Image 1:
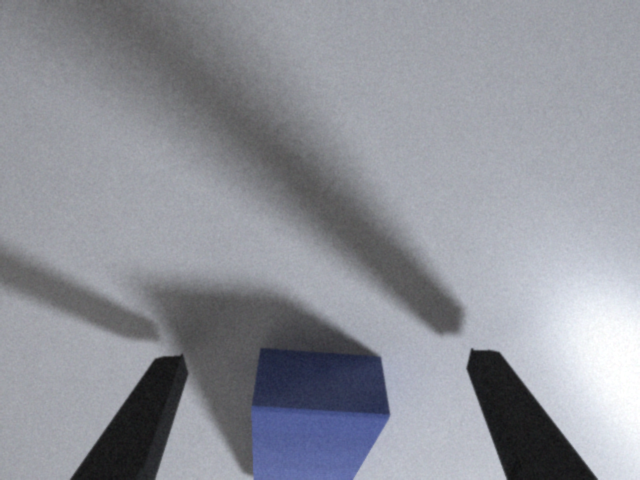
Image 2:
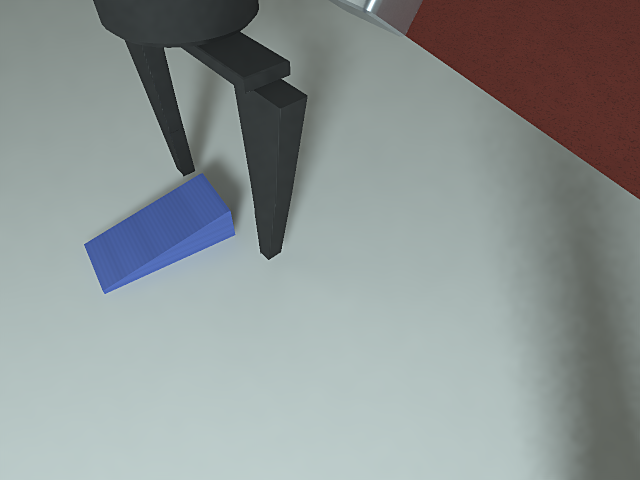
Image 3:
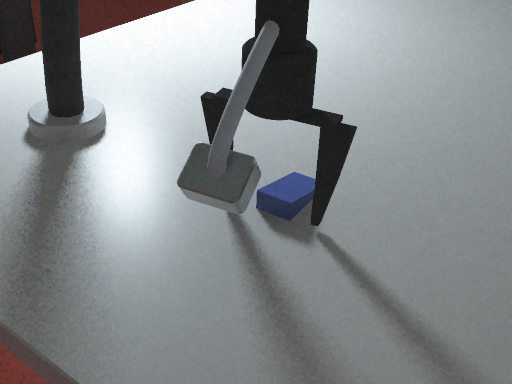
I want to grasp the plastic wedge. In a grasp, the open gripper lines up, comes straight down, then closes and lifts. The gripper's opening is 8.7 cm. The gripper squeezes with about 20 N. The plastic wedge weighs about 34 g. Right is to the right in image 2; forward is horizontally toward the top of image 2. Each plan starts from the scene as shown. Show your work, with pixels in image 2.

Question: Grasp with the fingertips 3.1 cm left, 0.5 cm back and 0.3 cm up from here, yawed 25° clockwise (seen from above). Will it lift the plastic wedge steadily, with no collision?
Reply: Open fingertips: (168, 165) and (177, 264)
Their height above the table: 0.9 cm
Way in: clear.
The fingers overlap it by 0.8 cm from their tips.
Width at the pads: 4.1 cm
Once gripped, the pads press on it about 15° from head-on.
Weight: about 34 g
Center of mass: (174, 226), 0.1 cm horizontally from the middle of where it's gripped
The pads can hold that.
Answer: Yes

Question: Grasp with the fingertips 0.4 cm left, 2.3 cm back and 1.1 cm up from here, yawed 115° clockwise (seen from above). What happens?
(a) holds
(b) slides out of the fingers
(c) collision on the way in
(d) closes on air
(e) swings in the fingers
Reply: Open fingertips: (130, 238) and (283, 208)
Their height above the table: 1.7 cm
Way in: clear.
The fingers overlap it by 0.4 cm from their tips.
They meet a corner or a slope.
That's too steep for friction to hold.
Answer: b

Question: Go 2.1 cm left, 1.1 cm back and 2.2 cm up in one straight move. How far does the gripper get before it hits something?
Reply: Path of the gripper's tip: (225, 208) to (179, 195)
Height above the table: 0.6 cm to 2.8 cm
Nothing is in the way.
Answer: All the way

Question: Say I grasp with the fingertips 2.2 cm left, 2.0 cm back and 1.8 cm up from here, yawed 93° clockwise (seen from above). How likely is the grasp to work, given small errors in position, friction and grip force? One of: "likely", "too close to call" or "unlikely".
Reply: Open fingertips: (98, 248) and (241, 179)
Their height above the table: 2.4 cm
Way in: clear.
Between the pads: nothing. They close 0.3 cm short of it.
Answer: unlikely

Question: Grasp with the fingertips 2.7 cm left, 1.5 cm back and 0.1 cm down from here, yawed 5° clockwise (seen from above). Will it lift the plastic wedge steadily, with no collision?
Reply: Open fingertips: (149, 187) and (210, 274)
Their height above the table: 0.5 cm
Way in: clear.
The fingers overlap it by 1.2 cm from their tips.
Width at the pads: 3.9 cm
Once gripped, the pads press on it head-on.
Weight: about 34 g
Center of mass: (174, 226), 0.2 cm horizontally from the middle of where it's gripped
The pads can hold that.
Answer: Yes.
